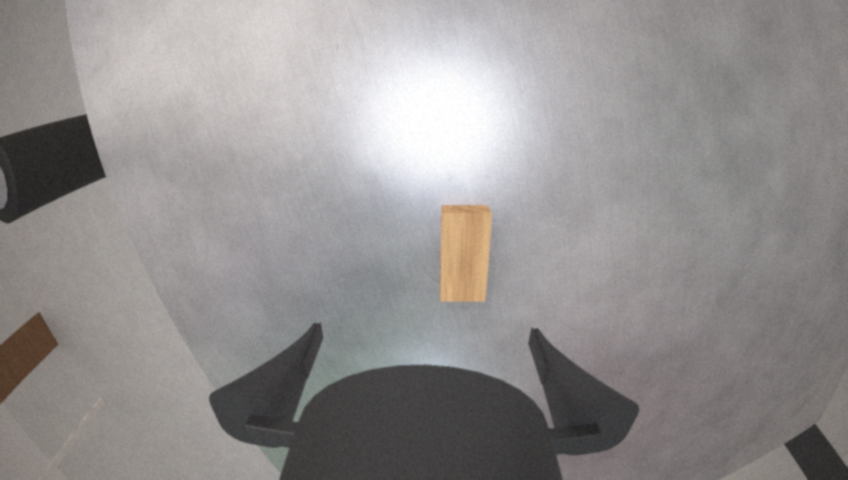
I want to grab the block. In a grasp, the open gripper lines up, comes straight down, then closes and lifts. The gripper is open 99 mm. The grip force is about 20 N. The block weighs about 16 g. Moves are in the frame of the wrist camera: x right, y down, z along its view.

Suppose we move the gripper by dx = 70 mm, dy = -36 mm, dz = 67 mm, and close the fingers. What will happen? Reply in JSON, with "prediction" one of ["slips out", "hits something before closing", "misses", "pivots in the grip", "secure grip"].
{"prediction": "hits something before closing"}

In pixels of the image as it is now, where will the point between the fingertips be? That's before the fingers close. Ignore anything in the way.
(532, 252)

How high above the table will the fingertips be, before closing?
5 mm

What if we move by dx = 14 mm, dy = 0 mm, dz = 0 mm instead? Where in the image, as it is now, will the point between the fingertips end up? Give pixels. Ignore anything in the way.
(455, 334)

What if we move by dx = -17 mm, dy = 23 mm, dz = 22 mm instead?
(393, 366)
